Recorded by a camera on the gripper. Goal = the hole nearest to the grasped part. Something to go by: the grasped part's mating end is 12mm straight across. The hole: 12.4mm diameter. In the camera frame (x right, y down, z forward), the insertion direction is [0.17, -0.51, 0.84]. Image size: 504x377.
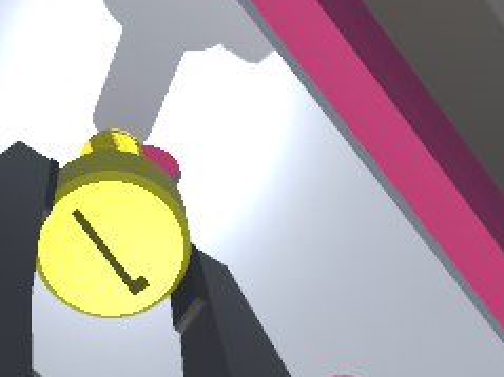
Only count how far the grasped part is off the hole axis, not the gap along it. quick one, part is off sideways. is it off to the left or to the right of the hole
to the left
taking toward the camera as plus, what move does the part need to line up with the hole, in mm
-4.7 mm
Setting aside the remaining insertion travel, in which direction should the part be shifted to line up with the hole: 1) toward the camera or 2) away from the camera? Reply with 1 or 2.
2
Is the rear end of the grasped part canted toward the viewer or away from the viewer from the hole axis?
Toward
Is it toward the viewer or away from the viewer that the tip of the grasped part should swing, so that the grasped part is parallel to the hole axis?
Toward
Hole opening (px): (148, 171)
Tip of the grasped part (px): (111, 159)
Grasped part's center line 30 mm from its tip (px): (111, 227)
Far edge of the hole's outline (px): (141, 196)
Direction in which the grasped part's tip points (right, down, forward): [0.01, -0.24, 0.97]
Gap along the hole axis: 5.2 mm
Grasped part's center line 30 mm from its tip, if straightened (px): (79, 276)
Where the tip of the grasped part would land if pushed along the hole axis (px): (116, 142)
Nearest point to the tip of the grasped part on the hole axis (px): (144, 189)
